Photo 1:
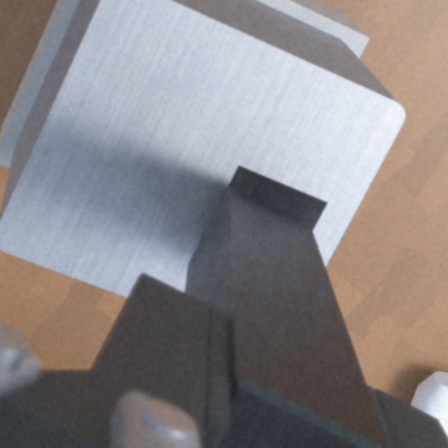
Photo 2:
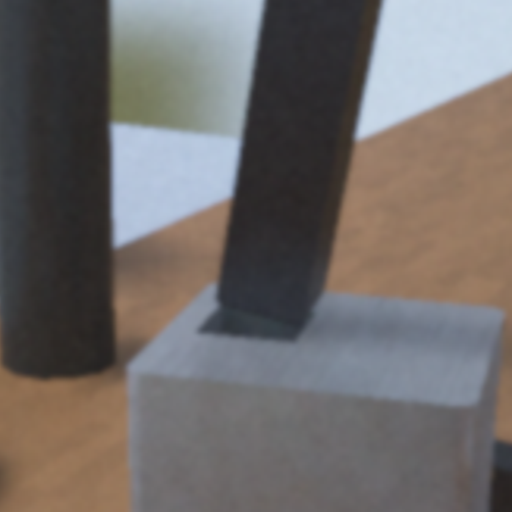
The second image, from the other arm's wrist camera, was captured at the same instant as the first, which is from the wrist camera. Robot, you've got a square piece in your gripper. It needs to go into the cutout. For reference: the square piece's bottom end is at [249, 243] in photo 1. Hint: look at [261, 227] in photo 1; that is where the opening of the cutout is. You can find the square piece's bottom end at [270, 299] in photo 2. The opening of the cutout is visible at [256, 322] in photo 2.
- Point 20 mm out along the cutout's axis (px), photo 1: [276, 270]
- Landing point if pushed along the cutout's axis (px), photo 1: [246, 234]
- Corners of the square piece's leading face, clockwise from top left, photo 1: [231, 189], [304, 226], [266, 297], [193, 260]
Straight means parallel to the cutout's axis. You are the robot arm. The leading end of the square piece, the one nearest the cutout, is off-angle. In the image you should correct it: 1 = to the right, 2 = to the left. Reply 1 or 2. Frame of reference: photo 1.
2
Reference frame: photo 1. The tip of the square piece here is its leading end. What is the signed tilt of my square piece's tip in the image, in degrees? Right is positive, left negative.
3°
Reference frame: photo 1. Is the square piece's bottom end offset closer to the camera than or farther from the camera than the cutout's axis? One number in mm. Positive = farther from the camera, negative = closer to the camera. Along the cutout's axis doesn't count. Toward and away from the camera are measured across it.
0.6
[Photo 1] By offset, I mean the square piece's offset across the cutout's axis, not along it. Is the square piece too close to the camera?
No.
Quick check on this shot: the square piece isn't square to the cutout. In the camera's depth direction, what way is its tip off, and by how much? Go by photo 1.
Away from the camera, 12°
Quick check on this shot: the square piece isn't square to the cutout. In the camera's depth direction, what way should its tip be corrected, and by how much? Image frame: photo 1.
Toward the camera, 12°
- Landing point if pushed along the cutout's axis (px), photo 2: [270, 319]
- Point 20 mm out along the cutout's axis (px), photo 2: [258, 227]
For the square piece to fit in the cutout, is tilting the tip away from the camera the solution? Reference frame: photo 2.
No
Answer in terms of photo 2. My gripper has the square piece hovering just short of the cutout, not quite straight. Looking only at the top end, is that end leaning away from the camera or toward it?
Toward the camera.
